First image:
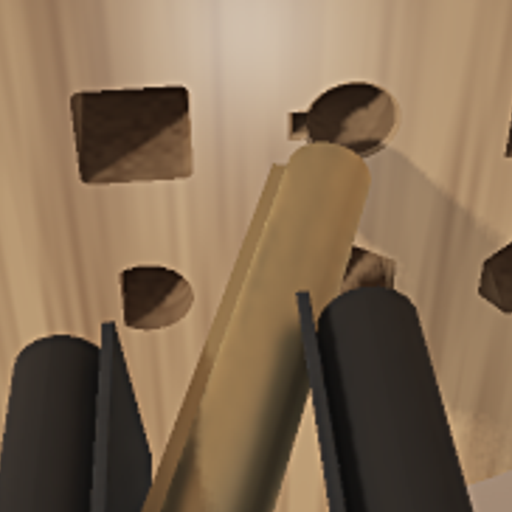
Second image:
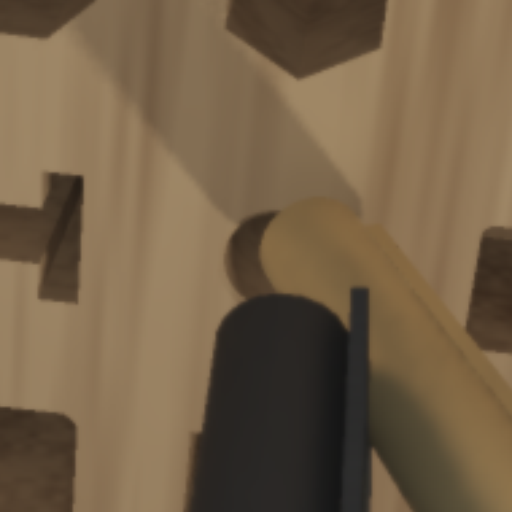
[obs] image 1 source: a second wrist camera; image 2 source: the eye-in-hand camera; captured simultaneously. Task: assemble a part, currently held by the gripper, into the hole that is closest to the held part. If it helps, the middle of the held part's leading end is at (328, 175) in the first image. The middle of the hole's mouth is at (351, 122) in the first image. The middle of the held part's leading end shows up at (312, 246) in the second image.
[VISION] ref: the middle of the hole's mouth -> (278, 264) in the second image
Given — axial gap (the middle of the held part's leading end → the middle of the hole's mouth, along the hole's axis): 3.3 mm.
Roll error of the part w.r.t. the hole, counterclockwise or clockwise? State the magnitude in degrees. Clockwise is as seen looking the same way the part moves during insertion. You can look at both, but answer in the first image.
8 deg counterclockwise
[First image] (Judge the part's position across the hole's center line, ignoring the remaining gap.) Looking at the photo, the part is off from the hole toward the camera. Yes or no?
No
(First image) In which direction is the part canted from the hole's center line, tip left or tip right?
right
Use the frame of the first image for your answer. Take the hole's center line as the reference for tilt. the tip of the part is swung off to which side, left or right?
right
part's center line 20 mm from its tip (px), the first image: (278, 327)
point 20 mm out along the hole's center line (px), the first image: (384, 265)
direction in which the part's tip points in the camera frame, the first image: [0.31, -0.72, 0.62]
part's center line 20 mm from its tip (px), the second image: (400, 374)
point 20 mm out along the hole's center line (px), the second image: (258, 400)
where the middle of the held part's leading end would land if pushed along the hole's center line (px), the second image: (314, 227)
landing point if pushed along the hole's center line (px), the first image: (324, 154)
